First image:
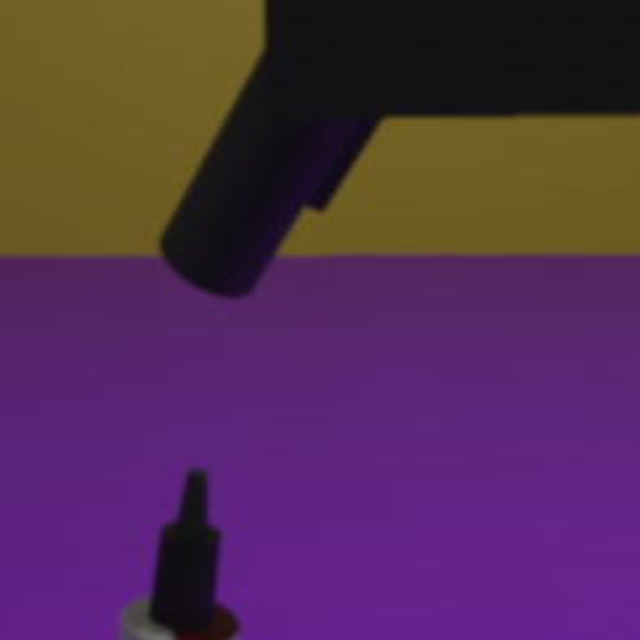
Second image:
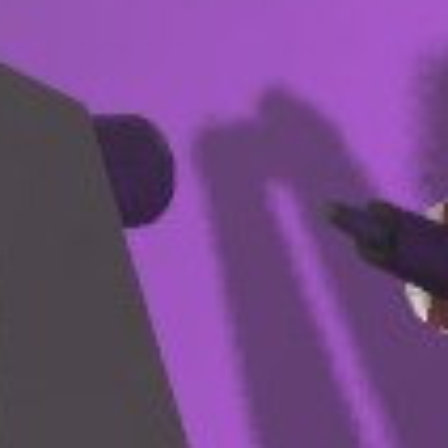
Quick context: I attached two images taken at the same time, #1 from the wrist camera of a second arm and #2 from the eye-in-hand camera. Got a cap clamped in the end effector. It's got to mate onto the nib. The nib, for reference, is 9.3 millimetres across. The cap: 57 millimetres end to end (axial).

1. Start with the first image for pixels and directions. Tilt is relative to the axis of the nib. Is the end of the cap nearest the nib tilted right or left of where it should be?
left
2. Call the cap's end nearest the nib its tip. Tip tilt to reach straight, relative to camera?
14° toward the camera.
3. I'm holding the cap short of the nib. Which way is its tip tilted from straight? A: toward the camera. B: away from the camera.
B
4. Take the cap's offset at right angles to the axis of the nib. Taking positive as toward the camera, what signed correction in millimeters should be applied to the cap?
-4.9 mm
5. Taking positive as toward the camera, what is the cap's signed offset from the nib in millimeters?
+4.9 mm
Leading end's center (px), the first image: [205, 265]
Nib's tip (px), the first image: [197, 472]
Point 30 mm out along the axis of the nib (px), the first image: [224, 241]
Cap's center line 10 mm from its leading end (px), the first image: [247, 193]
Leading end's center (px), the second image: [134, 169]
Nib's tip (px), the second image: [327, 210]
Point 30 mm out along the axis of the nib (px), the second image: [145, 130]
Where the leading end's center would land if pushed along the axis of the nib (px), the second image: [305, 242]
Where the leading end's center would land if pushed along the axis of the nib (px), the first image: [181, 484]
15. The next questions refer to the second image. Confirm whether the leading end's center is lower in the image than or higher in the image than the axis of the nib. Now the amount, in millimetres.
4.8 mm lower
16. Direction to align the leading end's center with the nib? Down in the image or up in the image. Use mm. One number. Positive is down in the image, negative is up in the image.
-4.8
